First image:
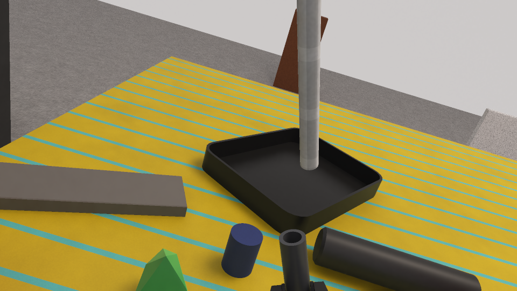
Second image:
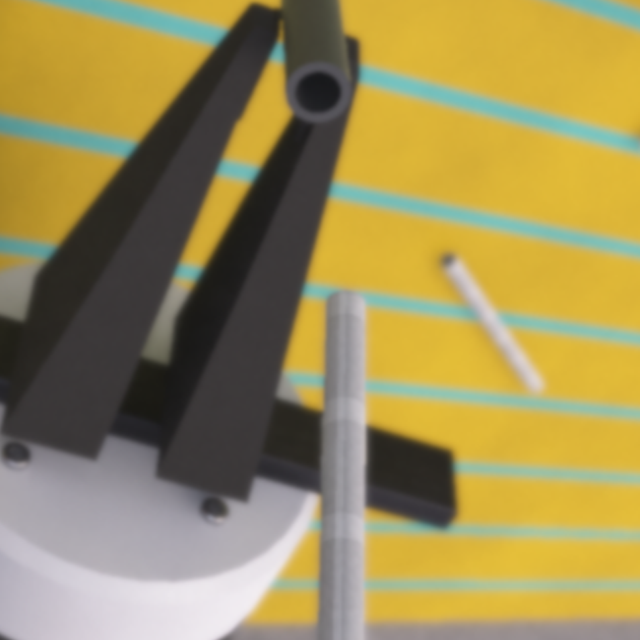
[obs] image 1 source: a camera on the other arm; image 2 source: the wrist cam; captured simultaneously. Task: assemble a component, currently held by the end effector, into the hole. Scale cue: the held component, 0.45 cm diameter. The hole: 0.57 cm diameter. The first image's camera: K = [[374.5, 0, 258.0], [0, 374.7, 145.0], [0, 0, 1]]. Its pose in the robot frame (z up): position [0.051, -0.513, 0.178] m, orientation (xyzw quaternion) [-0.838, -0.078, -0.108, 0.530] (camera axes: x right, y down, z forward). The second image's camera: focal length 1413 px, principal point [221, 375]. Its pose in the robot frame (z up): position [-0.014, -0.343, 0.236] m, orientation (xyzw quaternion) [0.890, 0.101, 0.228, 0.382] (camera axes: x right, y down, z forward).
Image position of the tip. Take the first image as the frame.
[309, 164]

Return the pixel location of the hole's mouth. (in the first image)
[292, 237]

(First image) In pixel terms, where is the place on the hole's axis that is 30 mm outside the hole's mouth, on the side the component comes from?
[282, 144]

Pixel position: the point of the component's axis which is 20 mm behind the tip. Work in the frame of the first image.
[309, 92]

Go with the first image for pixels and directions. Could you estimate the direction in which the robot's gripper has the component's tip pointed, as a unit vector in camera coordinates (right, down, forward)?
[0.08, 0.79, 0.60]

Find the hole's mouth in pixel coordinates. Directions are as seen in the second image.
[318, 92]

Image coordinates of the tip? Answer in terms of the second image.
[345, 302]

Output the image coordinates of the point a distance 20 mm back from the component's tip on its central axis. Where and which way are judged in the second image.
[343, 454]

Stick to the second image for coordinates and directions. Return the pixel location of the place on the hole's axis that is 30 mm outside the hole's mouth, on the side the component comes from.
[329, 229]

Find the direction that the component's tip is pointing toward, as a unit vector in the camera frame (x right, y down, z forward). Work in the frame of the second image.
[0.06, -0.81, 0.59]

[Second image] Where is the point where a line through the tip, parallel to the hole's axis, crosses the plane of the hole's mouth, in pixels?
[333, 171]

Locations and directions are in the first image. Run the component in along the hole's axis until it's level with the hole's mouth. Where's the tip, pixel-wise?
[316, 255]

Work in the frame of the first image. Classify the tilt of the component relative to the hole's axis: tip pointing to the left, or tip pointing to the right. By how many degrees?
left, 2.9°

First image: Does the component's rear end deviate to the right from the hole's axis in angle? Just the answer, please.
yes

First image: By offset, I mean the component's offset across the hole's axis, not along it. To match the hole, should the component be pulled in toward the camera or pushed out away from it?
Pushed out

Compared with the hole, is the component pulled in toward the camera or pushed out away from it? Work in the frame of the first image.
Pulled in

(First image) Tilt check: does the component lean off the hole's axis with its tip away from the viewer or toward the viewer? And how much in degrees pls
away, 14.9°

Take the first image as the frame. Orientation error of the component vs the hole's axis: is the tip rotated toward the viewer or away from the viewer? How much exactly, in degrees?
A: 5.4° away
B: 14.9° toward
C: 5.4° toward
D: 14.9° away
D

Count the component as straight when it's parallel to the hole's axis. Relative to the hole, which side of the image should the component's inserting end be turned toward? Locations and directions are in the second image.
Left

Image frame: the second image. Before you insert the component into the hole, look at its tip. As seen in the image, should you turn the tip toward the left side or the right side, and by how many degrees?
The left side, 4.8 degrees

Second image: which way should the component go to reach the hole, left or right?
left

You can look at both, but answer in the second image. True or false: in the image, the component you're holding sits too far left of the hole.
False
